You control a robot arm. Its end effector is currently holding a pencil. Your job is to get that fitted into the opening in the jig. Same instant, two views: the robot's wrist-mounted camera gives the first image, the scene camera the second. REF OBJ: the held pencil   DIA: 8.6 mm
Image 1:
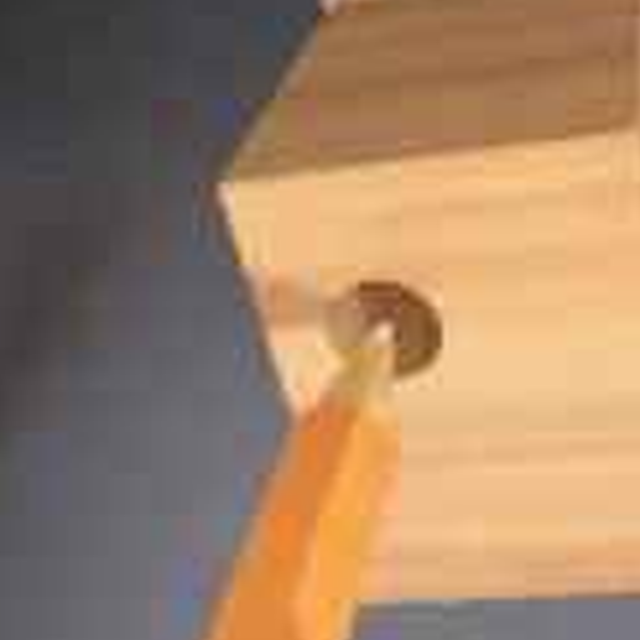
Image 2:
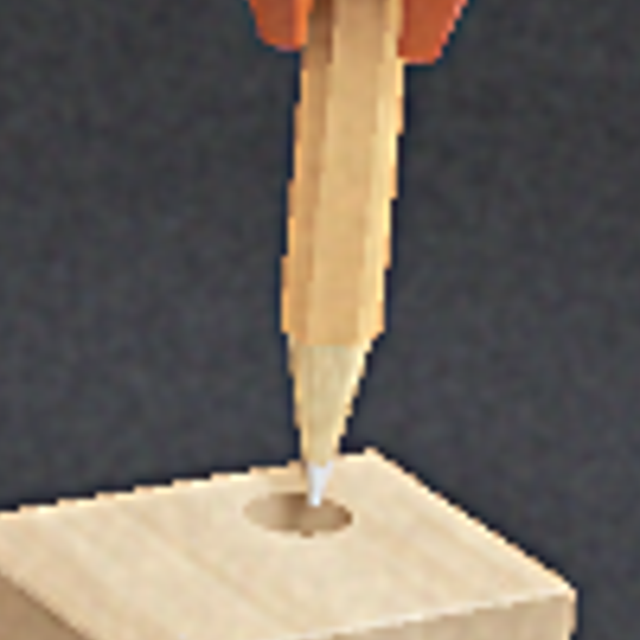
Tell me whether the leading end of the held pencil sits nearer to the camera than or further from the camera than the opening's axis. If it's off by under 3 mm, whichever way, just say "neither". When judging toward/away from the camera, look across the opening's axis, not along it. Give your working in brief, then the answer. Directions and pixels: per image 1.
Image 1: leading end at (385, 325), opening at (384, 331)
Image 2: leading end at (314, 502), opening at (297, 514)
Let g be the gap along the axis, d the offset away from image 1's camera, and s the offset to the right in image 1
s ≈ -0.1 mm
In image 1 it looks -0.4 mm out along the axis: 0.57 g + 0.82 d = -0.4
In image 2 it looks 1.1 mm out along the axis: 0.92 g - 0.03 d - 0.38 s = 1.1
Solving: g = 1.1 mm, d = -1.3 mm
=> neither
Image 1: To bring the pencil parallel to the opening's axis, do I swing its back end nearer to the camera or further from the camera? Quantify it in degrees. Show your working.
If it were straight, the pencil would be seen about 35° from end-on
It's seen about 35° from end-on
Its back end leans 35 - 35 = 0°
=> 0 degrees
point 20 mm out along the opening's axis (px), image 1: (330, 490)
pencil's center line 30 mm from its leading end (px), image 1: (295, 588)
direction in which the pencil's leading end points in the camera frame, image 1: [0.23, -0.56, 0.80]
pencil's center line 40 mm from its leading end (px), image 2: (353, 63)
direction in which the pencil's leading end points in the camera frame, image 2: [-0.06, 0.86, 0.51]
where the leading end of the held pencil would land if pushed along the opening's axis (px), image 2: (313, 514)
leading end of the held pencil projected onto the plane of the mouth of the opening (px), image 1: (387, 317)
